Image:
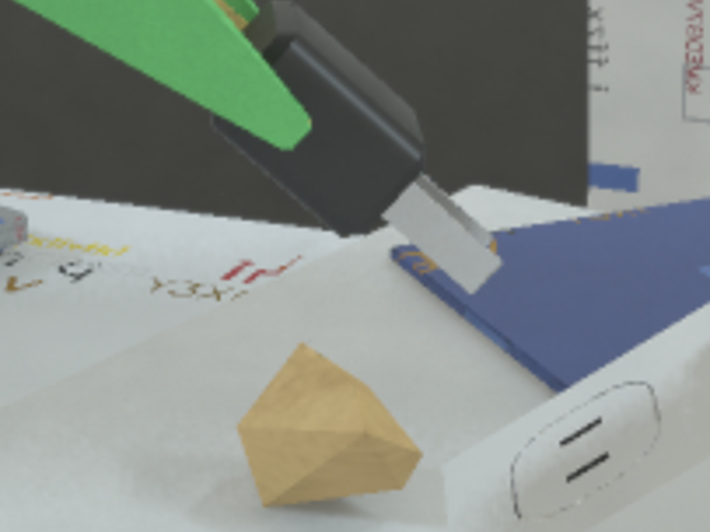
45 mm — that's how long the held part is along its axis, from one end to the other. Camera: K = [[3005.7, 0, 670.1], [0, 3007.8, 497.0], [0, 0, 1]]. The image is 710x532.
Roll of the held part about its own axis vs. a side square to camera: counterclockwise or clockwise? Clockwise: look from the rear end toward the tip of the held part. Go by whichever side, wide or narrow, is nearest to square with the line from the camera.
clockwise
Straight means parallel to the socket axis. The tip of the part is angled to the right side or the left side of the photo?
It is angled to the right side.
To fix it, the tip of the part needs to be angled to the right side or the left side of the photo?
It needs to be angled to the left side.
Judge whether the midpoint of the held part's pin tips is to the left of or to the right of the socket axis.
right
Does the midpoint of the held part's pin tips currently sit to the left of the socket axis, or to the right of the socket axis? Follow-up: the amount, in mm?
right, 3.0 mm
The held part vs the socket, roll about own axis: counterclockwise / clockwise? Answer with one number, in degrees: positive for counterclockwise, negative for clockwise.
+5
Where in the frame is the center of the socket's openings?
x=584, y=449
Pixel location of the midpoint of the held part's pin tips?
x=483, y=265
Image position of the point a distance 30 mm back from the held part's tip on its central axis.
x=325, y=126
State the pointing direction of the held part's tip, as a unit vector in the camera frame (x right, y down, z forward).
[0.71, 0.61, 0.35]
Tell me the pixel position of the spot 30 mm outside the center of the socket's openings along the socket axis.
x=473, y=289
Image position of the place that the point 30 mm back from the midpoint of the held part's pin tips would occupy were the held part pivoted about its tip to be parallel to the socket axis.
x=365, y=94
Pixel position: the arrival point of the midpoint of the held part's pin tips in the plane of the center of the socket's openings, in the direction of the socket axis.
x=602, y=438
